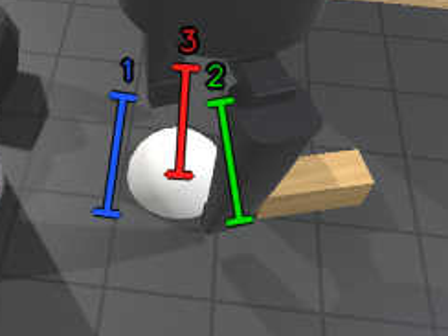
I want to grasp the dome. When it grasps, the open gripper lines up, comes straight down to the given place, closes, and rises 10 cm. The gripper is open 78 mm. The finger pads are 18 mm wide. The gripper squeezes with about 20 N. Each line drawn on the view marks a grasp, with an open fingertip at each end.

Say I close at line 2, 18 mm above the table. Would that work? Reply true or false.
false
